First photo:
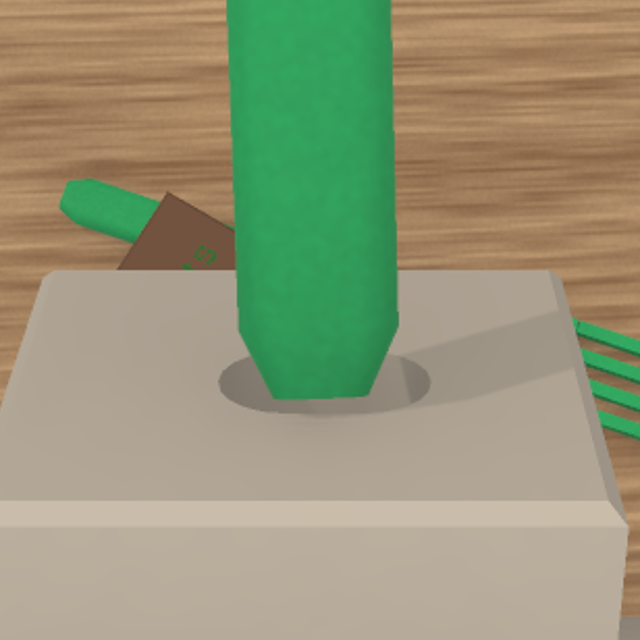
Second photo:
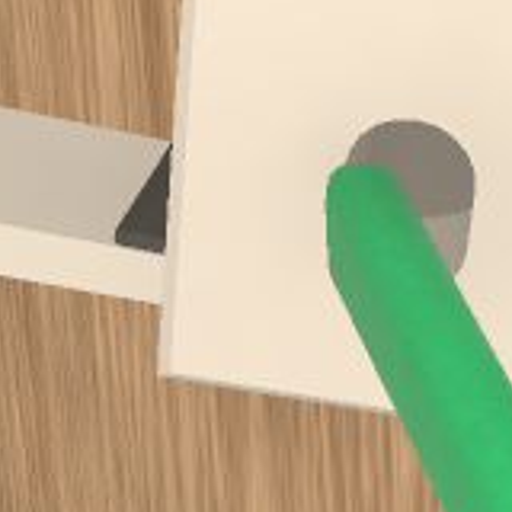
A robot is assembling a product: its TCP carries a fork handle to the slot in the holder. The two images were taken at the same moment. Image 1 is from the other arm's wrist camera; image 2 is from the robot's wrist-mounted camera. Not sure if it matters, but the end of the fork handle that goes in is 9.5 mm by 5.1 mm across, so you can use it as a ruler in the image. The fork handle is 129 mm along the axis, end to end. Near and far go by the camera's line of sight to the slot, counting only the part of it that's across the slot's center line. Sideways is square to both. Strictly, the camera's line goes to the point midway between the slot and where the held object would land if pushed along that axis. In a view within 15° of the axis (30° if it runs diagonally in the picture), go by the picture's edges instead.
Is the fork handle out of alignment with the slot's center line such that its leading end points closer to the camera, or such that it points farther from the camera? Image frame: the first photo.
Closer
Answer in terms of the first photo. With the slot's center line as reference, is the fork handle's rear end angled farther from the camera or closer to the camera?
Farther
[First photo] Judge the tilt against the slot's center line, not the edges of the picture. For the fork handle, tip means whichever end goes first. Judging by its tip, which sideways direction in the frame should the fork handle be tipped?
Left
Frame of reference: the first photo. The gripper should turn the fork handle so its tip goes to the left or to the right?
So the tip goes to the left.
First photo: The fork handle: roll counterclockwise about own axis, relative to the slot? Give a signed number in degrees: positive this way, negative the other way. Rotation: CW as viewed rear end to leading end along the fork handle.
8
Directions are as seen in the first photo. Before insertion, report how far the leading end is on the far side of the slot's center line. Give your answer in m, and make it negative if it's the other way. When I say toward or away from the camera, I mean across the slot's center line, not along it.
-0.0035
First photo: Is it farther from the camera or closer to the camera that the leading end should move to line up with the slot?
Farther
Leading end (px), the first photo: (320, 396)
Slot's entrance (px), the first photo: (324, 381)
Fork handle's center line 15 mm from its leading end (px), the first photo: (313, 137)
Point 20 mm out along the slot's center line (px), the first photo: (324, 56)
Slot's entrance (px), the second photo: (406, 209)
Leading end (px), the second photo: (351, 201)
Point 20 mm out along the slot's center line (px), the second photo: (361, 359)
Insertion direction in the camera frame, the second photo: [0.01, -0.55, 0.83]
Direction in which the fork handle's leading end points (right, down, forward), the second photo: [-0.36, -0.55, 0.75]
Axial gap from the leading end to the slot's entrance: 0.0007 m
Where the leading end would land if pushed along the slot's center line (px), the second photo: (352, 196)
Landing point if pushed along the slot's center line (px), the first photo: (320, 407)
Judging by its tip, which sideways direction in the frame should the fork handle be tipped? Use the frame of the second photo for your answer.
Right
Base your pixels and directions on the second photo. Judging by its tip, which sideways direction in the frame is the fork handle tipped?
Left
